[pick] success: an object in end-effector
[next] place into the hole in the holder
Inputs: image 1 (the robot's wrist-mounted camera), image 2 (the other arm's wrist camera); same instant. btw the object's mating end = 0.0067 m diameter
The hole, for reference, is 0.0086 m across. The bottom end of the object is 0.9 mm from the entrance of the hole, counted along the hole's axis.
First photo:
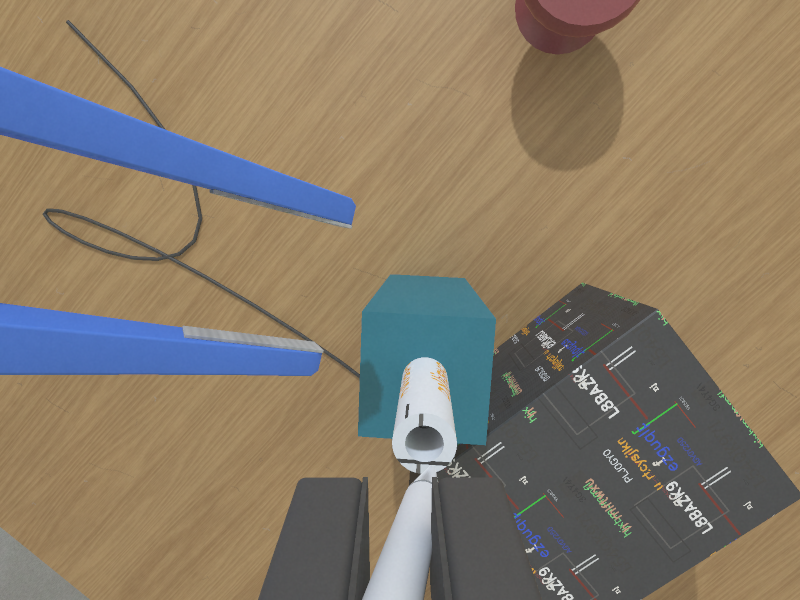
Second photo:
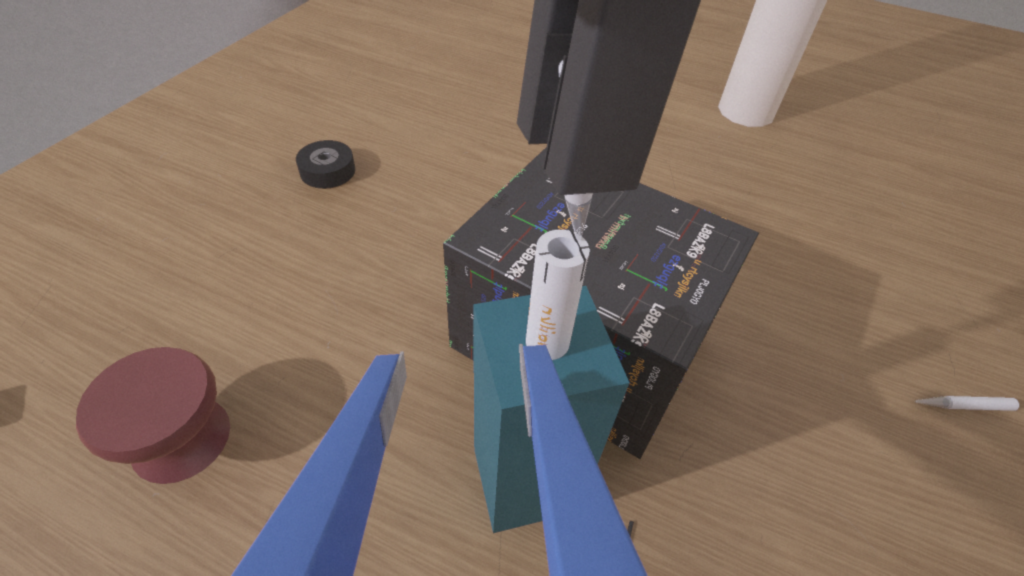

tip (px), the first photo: x=432, y=468
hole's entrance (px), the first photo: x=424, y=443
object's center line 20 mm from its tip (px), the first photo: x=421, y=504
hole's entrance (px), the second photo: x=563, y=248
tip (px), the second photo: x=578, y=237
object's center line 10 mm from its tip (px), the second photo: x=578, y=214
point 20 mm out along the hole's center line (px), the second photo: x=572, y=190
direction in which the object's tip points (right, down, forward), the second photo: [0.11, 0.52, 0.85]
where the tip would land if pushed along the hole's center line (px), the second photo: x=578, y=240
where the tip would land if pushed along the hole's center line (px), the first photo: x=432, y=466

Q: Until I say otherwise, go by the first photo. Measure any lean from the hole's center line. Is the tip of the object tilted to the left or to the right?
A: The tip is tilted to the right.

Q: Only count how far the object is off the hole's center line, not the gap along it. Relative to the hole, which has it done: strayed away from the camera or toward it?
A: away

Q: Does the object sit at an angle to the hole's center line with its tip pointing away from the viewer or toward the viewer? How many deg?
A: 11 degrees away

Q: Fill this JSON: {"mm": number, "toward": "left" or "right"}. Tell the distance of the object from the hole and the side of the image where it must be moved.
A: {"mm": 1.7, "toward": "left"}

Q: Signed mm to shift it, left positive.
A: 1.7 mm
